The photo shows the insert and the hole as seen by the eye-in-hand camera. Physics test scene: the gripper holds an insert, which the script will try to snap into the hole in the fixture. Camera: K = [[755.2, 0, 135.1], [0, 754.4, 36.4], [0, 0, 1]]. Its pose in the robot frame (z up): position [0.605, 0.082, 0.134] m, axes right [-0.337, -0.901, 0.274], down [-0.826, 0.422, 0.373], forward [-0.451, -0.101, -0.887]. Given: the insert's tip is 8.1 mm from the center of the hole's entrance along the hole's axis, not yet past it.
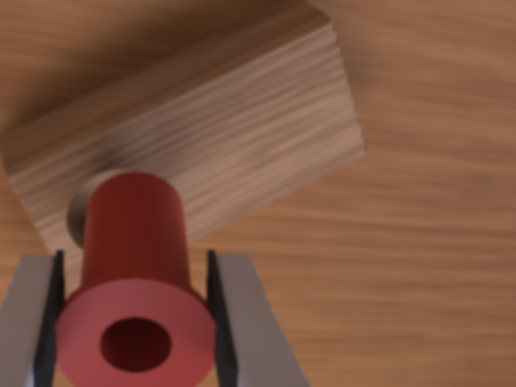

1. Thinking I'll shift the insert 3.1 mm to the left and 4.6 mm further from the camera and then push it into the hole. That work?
Not yet. Swing the insert's back end 15° to the right and 6° further from the camera, pivoting on its leading end. Then make that move, and slide it straight in.
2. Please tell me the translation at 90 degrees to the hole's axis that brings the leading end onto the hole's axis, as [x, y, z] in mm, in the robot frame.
[-4.6, 3.2, 0.0]
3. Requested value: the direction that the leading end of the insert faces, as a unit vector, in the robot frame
[-0.10, -0.25, -0.96]
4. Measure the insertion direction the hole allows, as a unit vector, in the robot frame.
[0.00, 0.00, -1.00]
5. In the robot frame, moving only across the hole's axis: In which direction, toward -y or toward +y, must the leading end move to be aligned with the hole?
+y
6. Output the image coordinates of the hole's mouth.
[117, 213]
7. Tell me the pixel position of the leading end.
[135, 213]
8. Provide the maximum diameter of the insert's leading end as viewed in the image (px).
97 px
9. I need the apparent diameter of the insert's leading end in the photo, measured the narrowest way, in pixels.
80 px
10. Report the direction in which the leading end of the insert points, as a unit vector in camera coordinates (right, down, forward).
[0.00, -0.38, 0.92]
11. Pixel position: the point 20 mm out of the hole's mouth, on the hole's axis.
[146, 280]
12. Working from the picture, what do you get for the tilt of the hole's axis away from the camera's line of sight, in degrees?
38°
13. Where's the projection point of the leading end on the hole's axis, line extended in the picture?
[128, 238]
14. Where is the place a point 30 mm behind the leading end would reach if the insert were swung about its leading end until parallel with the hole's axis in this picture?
[190, 330]
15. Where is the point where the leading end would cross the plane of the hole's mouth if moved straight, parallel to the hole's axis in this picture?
[124, 188]
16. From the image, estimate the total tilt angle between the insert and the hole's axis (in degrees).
16°
